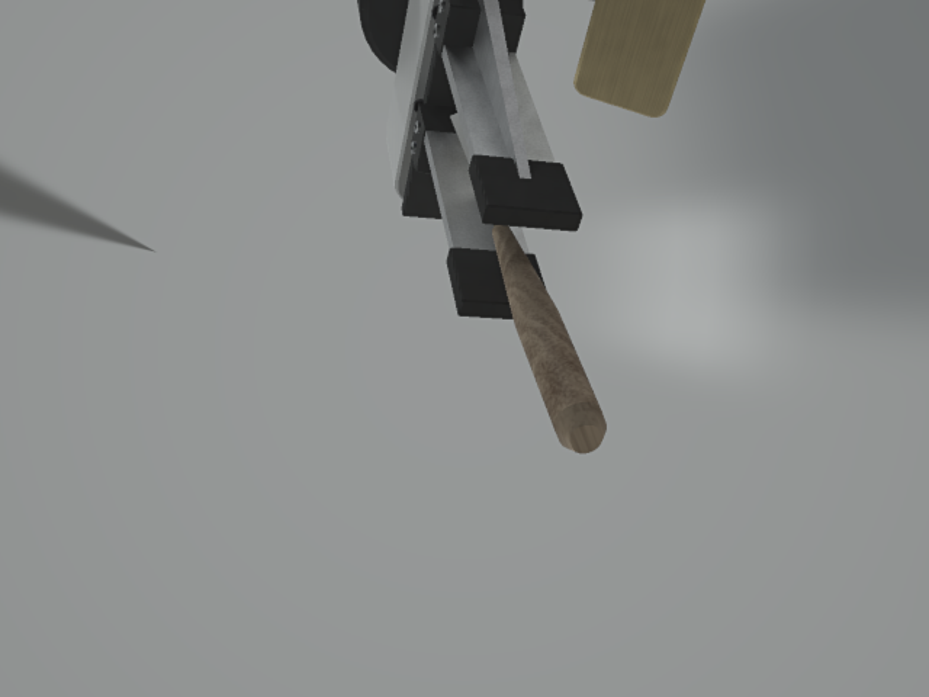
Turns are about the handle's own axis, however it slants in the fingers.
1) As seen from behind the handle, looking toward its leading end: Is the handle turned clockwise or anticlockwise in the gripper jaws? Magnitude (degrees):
Clockwise, 30.4°
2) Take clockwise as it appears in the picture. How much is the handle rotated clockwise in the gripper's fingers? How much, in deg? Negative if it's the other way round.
-30.4
